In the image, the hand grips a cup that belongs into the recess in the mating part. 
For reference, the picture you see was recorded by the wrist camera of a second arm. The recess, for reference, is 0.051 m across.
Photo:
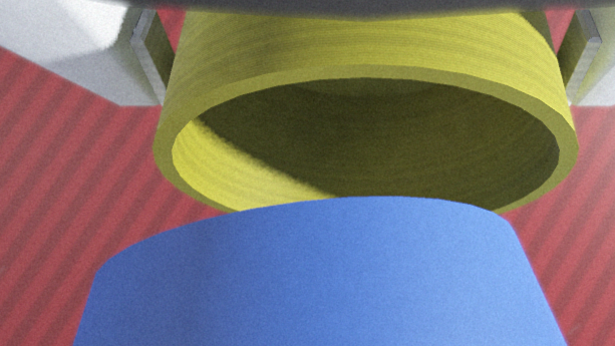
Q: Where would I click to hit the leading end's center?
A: (316, 276)
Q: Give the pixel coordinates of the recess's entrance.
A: (365, 176)
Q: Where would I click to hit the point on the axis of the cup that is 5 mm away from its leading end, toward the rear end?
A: (319, 321)
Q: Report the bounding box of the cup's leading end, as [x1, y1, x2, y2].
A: [93, 197, 512, 322]
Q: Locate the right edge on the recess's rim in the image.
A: (547, 179)
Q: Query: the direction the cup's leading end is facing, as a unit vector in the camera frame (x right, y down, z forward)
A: [-0.13, -0.80, 0.58]
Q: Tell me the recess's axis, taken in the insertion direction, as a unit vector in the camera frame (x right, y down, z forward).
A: [0.00, -0.83, 0.55]
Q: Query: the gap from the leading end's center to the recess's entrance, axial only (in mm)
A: 13 mm
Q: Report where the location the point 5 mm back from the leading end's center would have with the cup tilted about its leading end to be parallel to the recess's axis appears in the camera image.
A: (313, 322)
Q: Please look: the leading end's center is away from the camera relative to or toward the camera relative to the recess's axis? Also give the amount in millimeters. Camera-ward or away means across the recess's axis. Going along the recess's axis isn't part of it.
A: toward, 1 mm
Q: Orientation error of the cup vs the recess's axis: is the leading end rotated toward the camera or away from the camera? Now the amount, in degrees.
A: away, 3 deg
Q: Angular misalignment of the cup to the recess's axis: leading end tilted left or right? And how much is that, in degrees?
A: left, 7 deg
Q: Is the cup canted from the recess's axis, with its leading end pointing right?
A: no
